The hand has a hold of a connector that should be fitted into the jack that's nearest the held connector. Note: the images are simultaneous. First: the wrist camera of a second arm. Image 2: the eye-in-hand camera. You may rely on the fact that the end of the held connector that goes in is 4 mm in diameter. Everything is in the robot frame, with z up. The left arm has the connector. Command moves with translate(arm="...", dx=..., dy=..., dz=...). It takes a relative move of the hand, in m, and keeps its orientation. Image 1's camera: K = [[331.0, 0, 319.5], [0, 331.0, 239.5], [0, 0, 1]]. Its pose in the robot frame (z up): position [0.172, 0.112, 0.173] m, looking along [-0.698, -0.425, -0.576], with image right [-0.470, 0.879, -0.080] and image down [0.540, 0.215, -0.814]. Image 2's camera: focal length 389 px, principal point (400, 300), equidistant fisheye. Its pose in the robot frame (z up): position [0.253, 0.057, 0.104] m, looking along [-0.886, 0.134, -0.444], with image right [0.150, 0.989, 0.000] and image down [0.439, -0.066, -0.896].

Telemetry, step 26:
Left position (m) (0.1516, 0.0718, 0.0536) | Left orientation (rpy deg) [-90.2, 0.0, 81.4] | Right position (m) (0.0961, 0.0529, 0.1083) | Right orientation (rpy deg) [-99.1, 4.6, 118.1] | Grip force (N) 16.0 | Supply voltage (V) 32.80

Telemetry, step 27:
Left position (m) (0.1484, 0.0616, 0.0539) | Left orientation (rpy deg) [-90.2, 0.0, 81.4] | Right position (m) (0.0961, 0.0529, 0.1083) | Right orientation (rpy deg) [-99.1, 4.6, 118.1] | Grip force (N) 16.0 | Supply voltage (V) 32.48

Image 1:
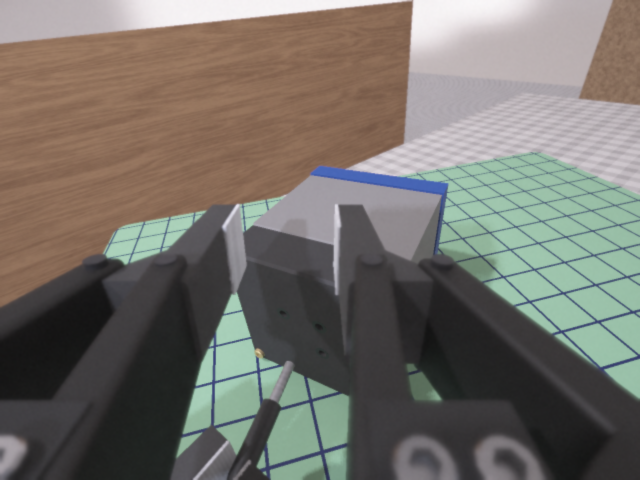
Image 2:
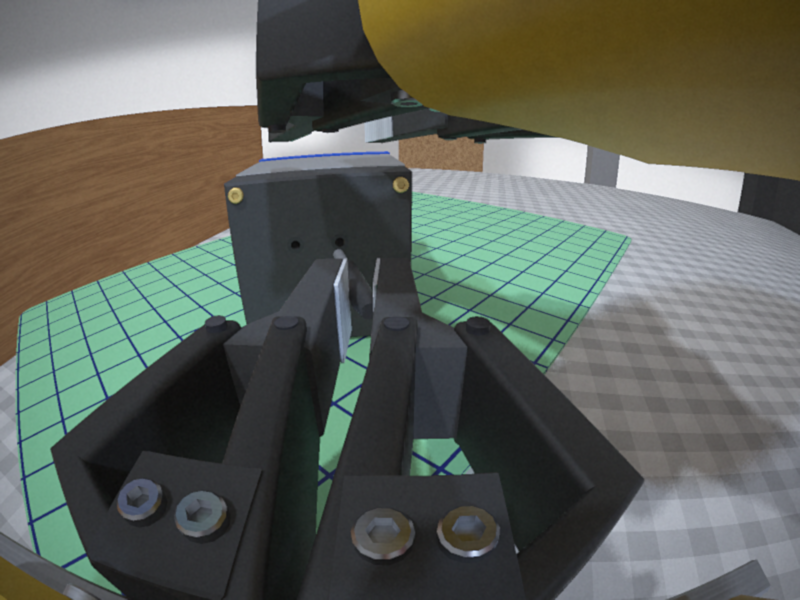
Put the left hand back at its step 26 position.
translate(arm="left", dx=0.0032, dy=0.0102, dz=-0.0003)
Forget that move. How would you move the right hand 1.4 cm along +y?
translate(arm="right", dx=0.0000, dy=0.0140, dz=0.0000)
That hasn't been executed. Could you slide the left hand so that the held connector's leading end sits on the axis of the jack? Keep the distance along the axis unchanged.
translate(arm="left", dx=0.0000, dy=0.0006, dz=-0.0027)
